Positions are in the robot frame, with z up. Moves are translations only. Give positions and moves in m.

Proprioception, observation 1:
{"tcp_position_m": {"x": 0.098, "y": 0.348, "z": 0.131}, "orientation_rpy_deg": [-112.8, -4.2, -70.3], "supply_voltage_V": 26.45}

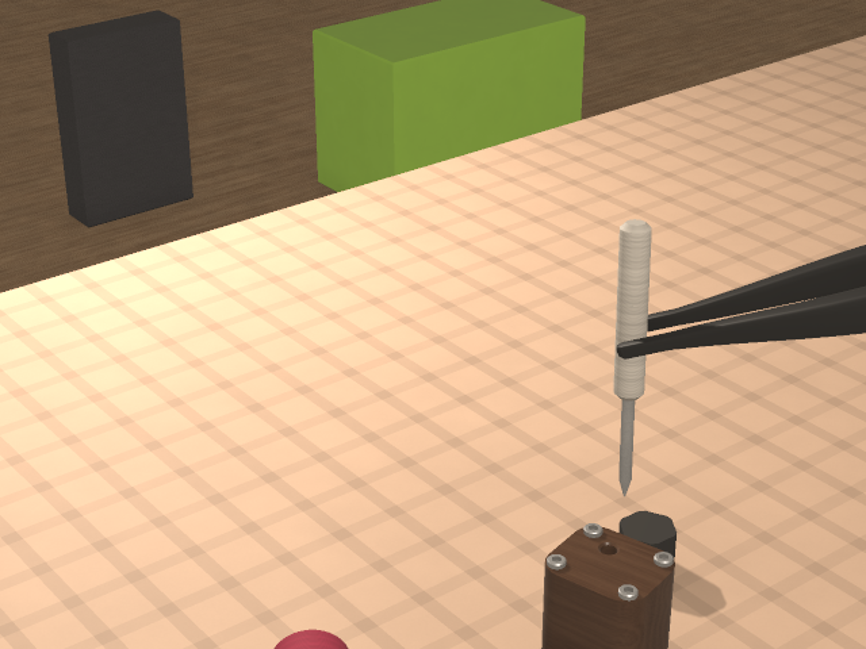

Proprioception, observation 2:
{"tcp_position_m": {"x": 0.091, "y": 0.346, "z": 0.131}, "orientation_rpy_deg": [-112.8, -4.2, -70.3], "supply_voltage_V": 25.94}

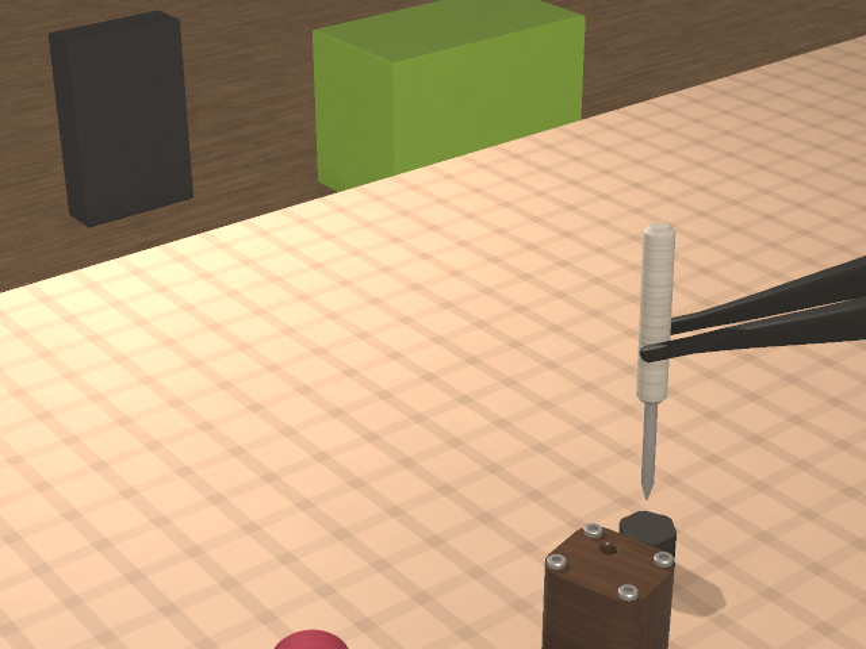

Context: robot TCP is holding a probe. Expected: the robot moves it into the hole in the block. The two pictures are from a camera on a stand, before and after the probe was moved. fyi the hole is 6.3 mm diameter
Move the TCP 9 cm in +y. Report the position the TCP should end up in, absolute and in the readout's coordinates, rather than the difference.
{"x": 0.091, "y": 0.436, "z": 0.131}
